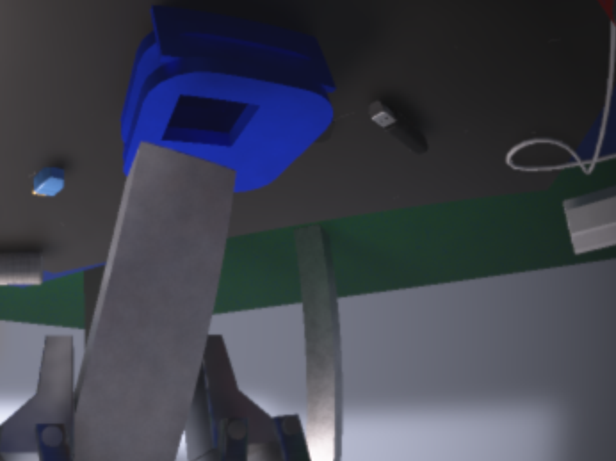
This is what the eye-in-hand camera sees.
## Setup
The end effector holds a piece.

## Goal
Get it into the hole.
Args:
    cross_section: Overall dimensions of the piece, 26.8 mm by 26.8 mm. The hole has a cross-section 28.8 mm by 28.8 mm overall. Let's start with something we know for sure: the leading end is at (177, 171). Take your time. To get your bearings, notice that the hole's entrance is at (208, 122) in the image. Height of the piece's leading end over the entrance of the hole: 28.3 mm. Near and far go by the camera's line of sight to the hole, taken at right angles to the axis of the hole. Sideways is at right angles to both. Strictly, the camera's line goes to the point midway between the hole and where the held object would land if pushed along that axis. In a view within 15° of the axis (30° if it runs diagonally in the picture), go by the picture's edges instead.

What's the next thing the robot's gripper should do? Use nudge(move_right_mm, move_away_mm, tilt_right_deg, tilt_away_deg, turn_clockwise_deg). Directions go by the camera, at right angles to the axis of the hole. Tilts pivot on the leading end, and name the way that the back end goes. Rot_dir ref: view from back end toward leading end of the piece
nudge(12.3, 18.3, 15, 1, 0)
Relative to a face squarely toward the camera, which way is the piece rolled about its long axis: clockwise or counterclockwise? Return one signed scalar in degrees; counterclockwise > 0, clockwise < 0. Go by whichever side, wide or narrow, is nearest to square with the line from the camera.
-10
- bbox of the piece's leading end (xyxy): [131, 141, 231, 197]
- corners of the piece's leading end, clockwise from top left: (145, 141), (231, 167), (203, 197), (131, 176)
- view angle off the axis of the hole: 56°
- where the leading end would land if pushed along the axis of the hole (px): (167, 96)
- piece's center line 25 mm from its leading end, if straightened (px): (185, 252)
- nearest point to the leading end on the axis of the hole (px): (219, 193)
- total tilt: 15°
